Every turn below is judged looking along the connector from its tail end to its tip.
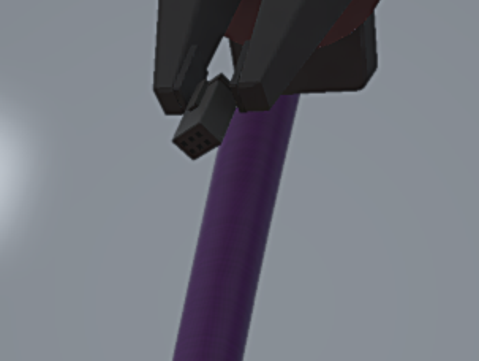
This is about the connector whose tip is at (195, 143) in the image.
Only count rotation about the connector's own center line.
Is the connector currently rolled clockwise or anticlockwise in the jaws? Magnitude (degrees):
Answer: Clockwise, 30°
